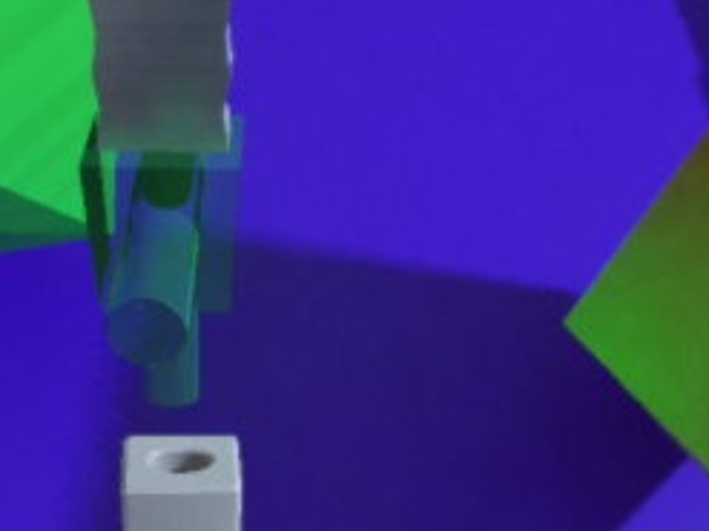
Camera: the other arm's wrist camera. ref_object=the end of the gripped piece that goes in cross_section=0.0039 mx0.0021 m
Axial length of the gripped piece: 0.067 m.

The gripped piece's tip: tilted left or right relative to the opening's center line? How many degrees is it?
0°
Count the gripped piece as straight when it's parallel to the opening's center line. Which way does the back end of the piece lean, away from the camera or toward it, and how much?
Toward the camera, 4 degrees.
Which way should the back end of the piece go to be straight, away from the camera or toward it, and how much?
Away from the camera, 4 degrees.
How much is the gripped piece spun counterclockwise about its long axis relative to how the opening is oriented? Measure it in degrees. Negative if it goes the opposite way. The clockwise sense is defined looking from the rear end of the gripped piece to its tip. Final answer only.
-5
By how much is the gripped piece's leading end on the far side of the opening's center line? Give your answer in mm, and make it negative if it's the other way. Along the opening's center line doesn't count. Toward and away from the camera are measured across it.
+2
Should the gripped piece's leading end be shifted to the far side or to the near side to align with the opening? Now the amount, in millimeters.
2 mm to the near side
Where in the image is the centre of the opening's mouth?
(180, 459)
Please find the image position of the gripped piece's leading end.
(170, 397)
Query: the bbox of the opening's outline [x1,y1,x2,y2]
[149, 448, 211, 471]
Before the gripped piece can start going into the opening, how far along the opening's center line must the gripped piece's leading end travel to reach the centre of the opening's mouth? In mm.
4 mm
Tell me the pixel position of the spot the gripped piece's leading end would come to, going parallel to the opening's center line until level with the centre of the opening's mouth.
(170, 441)
